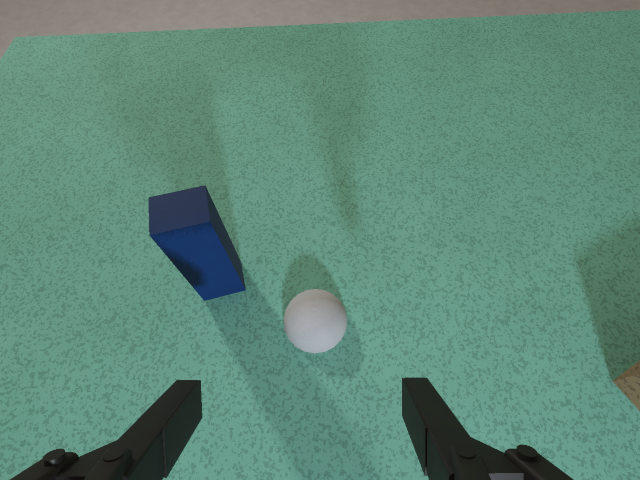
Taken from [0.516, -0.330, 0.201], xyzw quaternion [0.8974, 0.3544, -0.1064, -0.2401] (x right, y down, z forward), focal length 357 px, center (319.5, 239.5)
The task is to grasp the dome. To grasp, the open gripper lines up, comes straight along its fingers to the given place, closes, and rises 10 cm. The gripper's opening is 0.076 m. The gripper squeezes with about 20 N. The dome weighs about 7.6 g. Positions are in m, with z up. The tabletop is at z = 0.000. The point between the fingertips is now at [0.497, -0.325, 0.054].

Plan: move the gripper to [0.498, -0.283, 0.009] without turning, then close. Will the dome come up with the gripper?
No.
